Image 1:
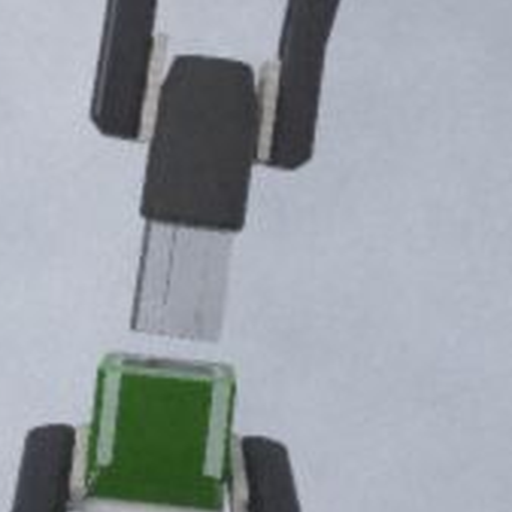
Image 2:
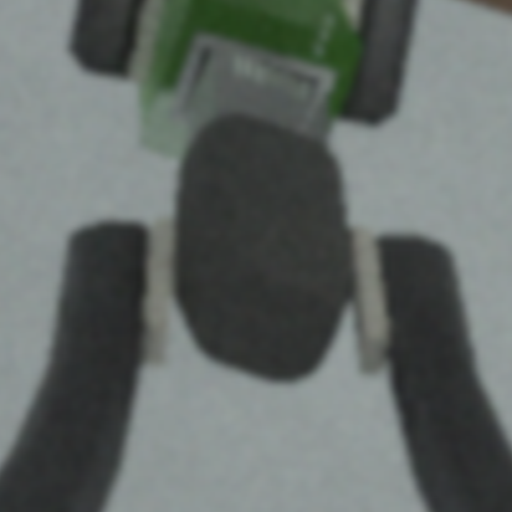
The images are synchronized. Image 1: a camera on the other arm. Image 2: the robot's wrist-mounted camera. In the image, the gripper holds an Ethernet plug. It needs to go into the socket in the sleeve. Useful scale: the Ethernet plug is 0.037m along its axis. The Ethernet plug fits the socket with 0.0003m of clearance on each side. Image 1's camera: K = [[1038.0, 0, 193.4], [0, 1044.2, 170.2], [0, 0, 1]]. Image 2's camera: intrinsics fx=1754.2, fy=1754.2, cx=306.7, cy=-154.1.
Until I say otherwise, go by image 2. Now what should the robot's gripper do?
Tilt the Ethernet plug's rear end 5 degrees right and 5 degrees toward the camera, pivoting on its tip. Roll it 5 degrees counterclockwise, as seen from its rear end. Shift the Ethernet plug 0.5 mm left and 1.8 mm away from the camera. Then guide it straight in.
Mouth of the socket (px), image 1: (168, 366)
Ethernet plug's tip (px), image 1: (175, 336)
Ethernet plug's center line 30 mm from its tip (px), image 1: (206, 116)
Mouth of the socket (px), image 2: (251, 95)
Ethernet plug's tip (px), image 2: (257, 94)
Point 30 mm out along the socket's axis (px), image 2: (282, 237)
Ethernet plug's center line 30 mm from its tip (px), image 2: (262, 274)
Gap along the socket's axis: 4.3 mm
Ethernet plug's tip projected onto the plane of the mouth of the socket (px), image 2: (253, 77)
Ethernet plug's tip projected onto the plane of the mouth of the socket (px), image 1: (171, 369)
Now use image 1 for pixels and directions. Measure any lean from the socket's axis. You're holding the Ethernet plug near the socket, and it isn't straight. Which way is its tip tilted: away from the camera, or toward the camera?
toward
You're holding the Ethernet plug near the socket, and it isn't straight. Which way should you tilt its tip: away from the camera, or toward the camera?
away
